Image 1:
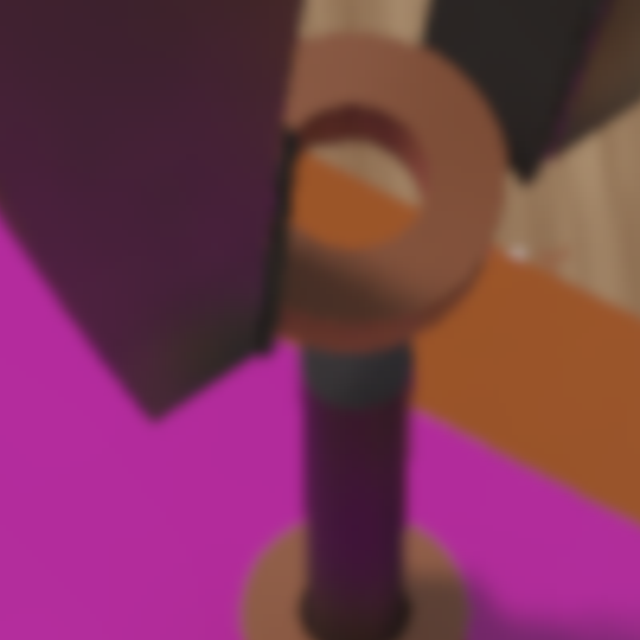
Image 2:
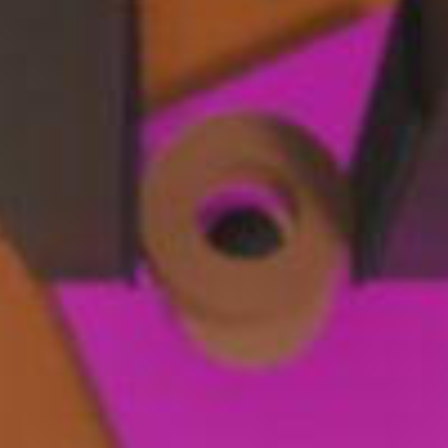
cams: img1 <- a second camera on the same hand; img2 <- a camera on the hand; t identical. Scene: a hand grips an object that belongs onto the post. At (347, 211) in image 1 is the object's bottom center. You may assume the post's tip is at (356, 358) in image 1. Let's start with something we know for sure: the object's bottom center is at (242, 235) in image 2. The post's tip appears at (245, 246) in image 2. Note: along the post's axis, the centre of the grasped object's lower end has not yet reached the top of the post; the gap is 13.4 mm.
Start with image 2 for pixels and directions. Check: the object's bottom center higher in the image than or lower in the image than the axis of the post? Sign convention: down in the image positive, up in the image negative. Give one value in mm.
1

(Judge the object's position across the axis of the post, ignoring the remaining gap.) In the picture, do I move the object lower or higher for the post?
Move it higher in the picture.

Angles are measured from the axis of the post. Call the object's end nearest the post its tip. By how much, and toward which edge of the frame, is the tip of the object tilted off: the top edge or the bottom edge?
14° toward the bottom edge

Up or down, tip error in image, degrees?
Down 14°
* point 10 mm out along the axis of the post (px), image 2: (242, 229)
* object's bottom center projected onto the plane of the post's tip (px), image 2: (246, 257)
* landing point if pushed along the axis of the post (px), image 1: (346, 348)
